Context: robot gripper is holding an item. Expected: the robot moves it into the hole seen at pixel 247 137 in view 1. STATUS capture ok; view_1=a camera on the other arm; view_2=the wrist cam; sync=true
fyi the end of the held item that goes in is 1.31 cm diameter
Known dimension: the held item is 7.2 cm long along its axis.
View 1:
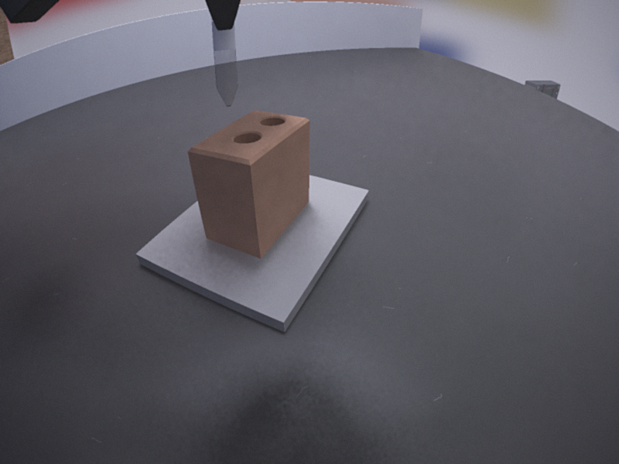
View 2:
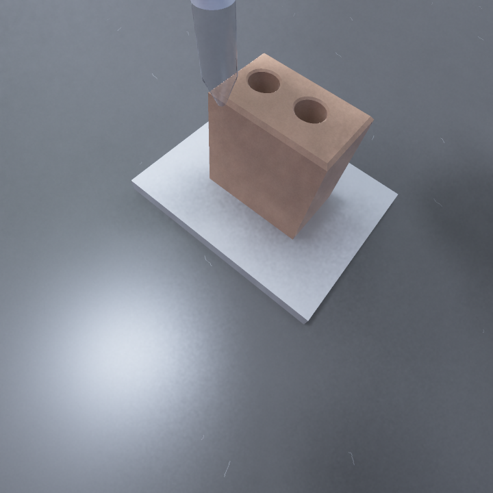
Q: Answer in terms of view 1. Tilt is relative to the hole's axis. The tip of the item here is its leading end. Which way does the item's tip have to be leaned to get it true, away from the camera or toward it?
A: Away

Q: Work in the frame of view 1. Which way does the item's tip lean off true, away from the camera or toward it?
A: Toward

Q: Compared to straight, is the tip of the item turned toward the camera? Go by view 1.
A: Yes

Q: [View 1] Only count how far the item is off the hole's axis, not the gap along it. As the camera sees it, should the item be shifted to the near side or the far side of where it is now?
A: the near side

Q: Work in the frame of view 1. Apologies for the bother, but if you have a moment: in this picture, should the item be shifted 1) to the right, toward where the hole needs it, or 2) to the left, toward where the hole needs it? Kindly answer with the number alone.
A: 1
